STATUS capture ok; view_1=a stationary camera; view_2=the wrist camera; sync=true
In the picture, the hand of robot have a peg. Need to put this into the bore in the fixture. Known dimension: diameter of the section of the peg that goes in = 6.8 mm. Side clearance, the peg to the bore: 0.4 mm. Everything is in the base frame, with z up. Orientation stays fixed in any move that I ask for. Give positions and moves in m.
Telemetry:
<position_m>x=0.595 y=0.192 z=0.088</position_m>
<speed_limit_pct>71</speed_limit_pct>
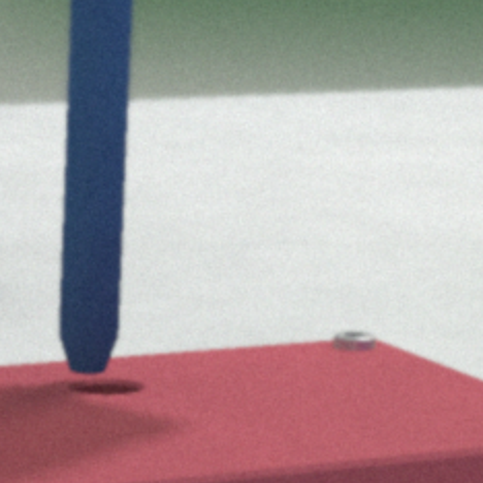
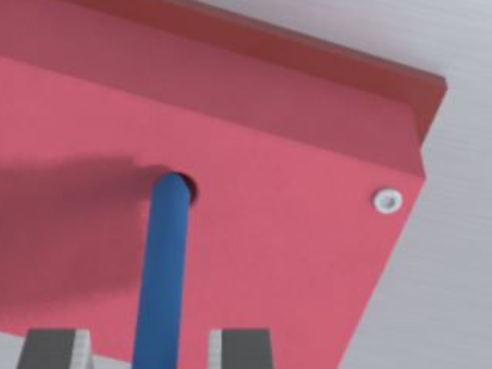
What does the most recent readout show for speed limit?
71%
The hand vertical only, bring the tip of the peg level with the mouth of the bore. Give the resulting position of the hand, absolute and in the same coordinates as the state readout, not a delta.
x=0.595 y=0.192 z=0.086
